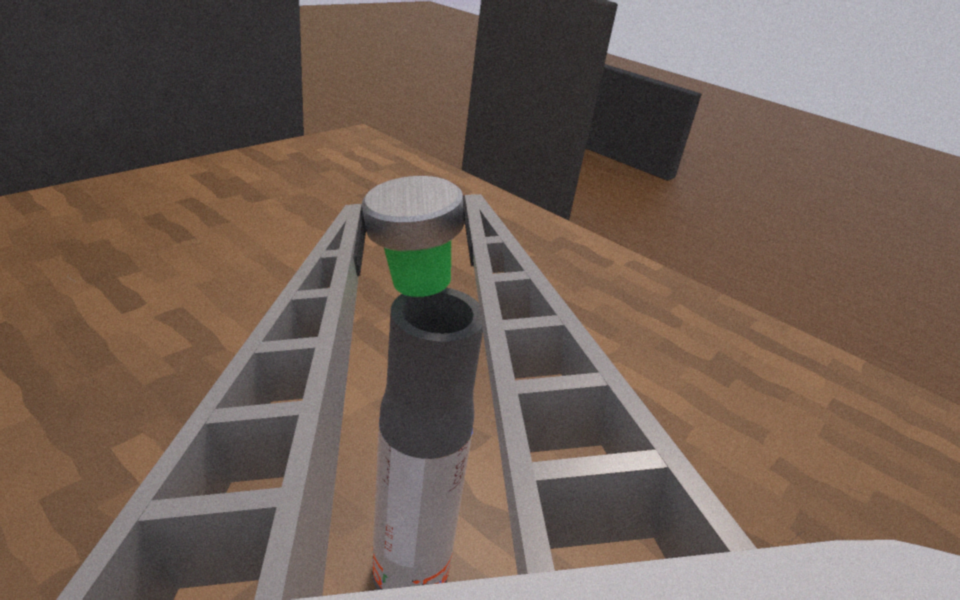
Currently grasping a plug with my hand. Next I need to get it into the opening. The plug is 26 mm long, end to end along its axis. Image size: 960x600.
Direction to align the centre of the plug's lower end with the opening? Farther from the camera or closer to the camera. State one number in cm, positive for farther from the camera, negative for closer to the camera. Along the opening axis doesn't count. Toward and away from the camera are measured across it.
-1.26

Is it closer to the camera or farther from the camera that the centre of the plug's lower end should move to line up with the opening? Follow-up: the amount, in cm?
1.26 cm closer
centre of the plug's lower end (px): x=422, y=280
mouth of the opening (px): x=438, y=312
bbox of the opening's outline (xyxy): [402, 292, 473, 333]
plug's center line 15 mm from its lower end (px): x=416, y=233
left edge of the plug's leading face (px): x=393, y=281
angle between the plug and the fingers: 90°
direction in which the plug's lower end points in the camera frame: [0.05, 0.82, 0.57]
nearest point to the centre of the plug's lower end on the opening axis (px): x=438, y=307
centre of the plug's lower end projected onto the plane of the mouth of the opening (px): x=421, y=284
